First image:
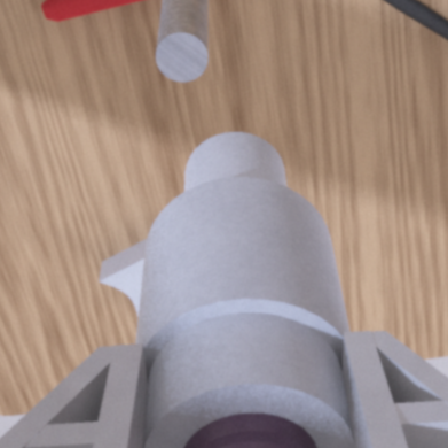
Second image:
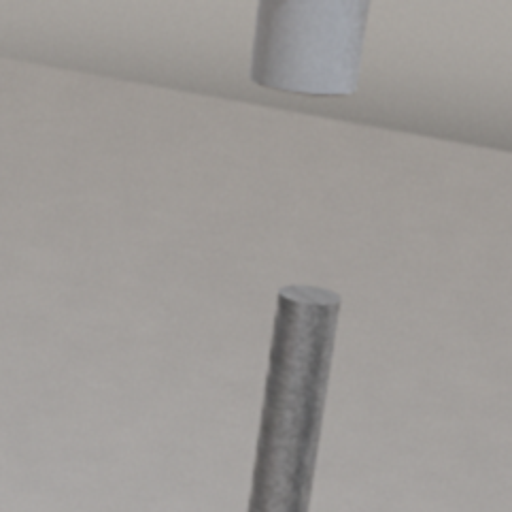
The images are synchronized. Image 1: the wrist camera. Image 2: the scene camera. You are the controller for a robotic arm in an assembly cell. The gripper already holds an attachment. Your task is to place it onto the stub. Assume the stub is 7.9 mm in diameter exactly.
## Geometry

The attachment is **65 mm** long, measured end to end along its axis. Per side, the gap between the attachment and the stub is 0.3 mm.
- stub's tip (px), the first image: [181, 57]
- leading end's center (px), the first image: [235, 175]
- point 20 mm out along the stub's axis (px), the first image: [178, 117]
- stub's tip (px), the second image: [309, 294]
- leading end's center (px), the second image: [302, 84]
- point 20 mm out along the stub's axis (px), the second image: [333, 133]
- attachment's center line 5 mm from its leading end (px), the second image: [308, 43]
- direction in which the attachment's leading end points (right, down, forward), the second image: [-0.10, 0.89, 0.44]
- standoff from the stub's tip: 23.6 mm
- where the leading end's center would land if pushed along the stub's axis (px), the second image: [276, 270]
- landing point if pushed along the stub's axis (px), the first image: [231, 100]
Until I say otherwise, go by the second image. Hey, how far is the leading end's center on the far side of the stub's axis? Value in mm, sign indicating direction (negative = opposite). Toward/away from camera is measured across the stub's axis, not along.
9.1
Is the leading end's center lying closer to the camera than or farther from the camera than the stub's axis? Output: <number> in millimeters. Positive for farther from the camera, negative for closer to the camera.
9.1
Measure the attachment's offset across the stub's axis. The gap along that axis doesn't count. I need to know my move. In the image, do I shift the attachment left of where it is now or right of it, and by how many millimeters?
Right of it, 4.5 mm
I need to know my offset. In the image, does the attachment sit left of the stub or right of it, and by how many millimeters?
Left of it, 4.5 mm
